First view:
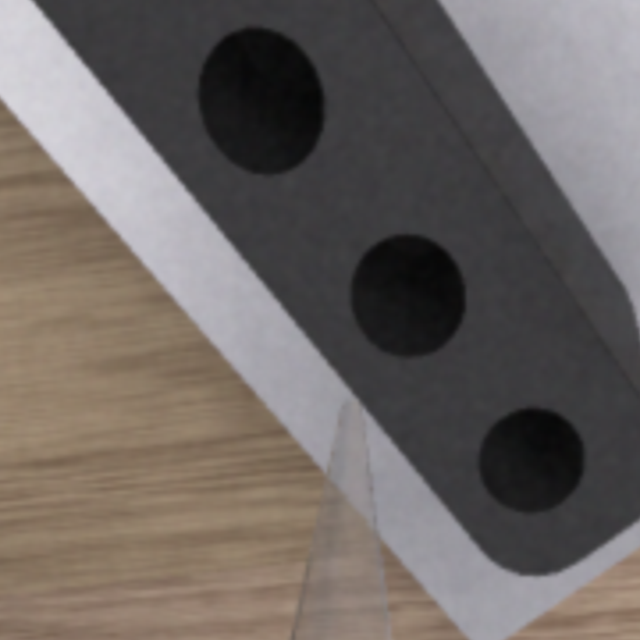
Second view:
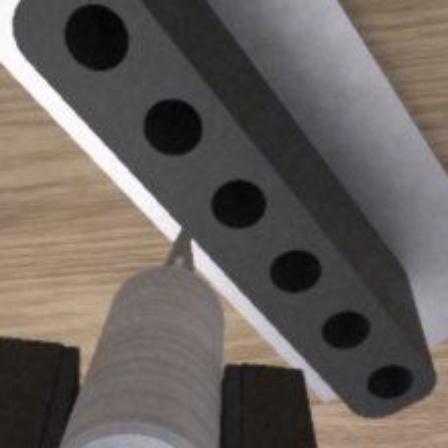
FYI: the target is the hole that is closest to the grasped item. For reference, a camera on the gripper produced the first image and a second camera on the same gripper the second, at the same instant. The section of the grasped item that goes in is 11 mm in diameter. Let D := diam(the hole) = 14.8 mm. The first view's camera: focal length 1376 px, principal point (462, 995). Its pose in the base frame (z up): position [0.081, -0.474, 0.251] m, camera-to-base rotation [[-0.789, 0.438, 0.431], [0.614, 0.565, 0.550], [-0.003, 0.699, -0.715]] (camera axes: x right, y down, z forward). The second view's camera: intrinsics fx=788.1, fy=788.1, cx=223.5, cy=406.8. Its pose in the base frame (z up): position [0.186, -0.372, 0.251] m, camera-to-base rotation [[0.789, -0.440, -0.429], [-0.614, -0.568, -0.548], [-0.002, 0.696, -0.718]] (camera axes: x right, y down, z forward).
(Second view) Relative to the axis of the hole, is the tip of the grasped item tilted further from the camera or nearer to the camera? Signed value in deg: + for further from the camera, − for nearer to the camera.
13
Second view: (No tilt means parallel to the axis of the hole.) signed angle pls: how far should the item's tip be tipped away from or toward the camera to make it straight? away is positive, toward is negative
-13°
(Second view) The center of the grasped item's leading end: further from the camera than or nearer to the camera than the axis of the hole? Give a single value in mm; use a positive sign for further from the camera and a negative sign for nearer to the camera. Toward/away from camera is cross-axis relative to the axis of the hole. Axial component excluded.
2
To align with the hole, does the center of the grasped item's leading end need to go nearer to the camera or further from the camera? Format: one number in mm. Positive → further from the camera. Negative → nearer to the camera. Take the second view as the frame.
-2
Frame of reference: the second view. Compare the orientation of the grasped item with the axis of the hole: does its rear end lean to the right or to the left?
Left
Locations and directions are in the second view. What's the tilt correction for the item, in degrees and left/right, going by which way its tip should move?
3° left
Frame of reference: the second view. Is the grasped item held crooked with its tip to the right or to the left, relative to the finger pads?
Right
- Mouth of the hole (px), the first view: (408, 297)
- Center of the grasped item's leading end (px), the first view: (351, 409)
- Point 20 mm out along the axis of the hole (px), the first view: (403, 355)
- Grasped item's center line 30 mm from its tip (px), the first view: (343, 612)
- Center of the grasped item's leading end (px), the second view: (184, 232)
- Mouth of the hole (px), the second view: (173, 128)
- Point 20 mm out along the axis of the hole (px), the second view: (168, 166)
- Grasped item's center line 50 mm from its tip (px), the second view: (164, 336)
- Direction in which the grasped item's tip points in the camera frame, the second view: [0.02, -0.51, 0.86]
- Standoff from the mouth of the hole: 43 mm
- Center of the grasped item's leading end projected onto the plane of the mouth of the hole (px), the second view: (191, 139)
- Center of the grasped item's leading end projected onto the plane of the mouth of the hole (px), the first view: (372, 273)
